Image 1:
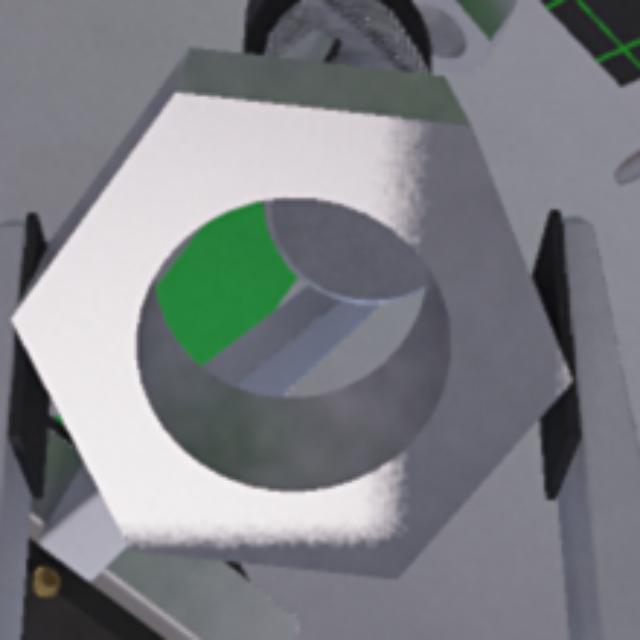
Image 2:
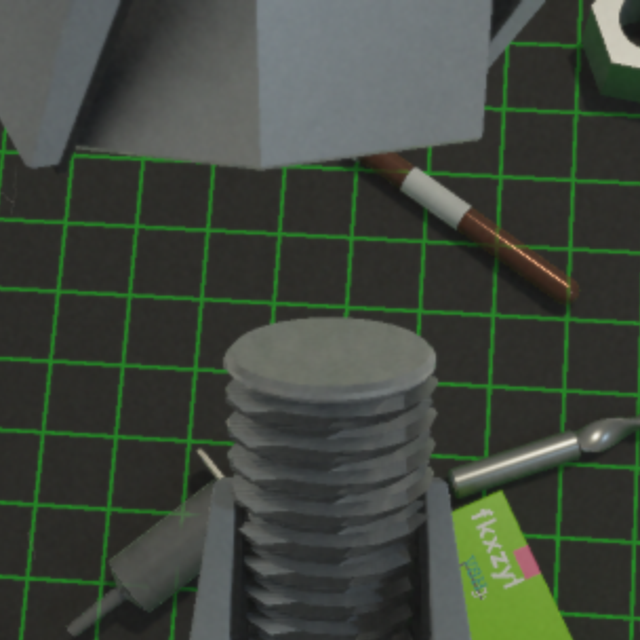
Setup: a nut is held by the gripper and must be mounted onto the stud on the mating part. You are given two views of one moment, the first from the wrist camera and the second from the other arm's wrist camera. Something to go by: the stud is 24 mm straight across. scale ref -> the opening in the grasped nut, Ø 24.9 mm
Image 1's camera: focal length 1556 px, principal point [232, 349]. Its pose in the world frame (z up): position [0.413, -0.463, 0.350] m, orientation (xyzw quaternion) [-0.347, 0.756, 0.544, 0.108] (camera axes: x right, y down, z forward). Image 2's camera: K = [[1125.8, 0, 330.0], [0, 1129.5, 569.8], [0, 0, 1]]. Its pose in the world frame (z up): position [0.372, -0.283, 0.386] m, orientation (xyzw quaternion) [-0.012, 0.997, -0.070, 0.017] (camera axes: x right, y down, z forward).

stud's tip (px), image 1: [373, 202]
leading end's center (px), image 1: [290, 271]
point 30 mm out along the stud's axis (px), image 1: [396, 288]
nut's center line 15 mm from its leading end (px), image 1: [292, 327]
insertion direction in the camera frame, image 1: [0.02, -0.34, 0.94]
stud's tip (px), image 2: [330, 349]
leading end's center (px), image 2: [256, 118]
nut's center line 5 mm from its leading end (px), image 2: [255, 60]
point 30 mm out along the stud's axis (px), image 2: [330, 46]
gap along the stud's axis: 25 mm
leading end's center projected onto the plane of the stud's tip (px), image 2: [264, 368]
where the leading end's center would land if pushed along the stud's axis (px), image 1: [286, 203]

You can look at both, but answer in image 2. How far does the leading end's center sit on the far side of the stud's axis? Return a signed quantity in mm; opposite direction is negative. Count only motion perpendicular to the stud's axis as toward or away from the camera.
-6

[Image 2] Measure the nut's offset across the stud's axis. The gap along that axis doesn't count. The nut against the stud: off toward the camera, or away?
toward the camera

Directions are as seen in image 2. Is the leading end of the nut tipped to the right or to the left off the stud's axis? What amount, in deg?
0 deg
